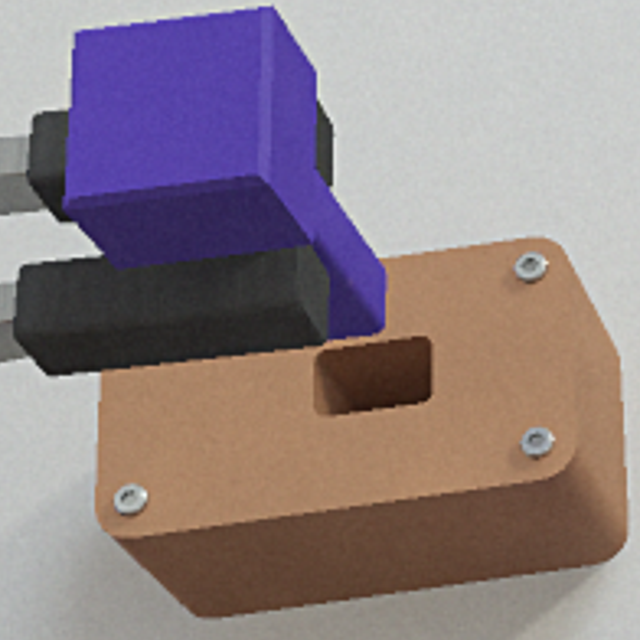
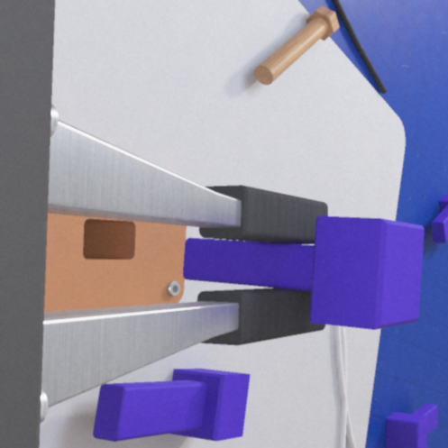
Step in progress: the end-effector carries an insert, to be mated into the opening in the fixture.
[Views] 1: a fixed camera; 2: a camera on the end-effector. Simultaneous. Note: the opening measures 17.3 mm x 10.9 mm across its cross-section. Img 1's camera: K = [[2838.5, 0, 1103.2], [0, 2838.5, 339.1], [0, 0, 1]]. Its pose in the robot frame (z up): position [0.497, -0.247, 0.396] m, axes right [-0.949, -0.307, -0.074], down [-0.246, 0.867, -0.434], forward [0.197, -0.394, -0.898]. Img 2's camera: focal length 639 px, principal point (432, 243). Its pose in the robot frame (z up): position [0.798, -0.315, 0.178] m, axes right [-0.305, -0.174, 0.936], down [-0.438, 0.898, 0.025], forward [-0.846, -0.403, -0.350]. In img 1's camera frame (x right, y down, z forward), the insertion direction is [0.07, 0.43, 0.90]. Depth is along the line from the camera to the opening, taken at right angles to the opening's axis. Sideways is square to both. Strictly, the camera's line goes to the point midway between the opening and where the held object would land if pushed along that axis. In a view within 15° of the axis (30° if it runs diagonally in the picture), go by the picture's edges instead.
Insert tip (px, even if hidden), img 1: (324, 307)
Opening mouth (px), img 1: (373, 376)
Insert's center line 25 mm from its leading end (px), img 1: (260, 223)
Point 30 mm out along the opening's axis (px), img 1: (305, 282)
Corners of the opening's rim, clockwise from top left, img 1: (314, 350), (431, 334), (433, 401), (313, 418)
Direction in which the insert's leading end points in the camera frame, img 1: [0.07, 0.41, 0.91]
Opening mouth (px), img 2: (110, 239)
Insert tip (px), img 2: (205, 259)
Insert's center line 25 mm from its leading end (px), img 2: (287, 265)
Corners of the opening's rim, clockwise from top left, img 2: (84, 218), (135, 221), (134, 259), (82, 259)
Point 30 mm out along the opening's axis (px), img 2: (198, 242)
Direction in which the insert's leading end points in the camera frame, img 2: [-0.93, -0.05, 0.35]
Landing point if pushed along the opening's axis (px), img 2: (117, 255)
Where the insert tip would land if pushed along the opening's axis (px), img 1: (391, 400)
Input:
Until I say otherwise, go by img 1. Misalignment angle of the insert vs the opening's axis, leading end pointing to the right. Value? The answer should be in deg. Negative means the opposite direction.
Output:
+0.9
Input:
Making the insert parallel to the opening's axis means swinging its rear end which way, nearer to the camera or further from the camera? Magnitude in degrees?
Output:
1.3° further
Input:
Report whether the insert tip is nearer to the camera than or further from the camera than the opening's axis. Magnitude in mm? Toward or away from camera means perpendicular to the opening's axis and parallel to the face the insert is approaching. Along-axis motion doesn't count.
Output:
5.1 mm nearer
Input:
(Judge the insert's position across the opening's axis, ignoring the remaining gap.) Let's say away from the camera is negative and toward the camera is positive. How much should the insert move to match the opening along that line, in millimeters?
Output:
-5.1 mm
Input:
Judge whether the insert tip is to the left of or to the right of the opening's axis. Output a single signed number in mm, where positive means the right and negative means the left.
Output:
+0.1
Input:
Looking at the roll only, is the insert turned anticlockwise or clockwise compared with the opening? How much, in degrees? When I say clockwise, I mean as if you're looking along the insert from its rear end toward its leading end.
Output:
1.1° clockwise
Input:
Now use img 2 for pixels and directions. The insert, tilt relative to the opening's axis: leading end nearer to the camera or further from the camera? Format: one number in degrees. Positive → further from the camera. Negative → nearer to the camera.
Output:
+0.1
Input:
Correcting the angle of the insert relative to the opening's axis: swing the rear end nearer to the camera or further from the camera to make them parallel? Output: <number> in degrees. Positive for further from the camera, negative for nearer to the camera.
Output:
+0.1
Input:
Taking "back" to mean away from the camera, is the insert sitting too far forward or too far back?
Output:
too far back
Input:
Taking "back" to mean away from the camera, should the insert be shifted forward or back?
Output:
forward
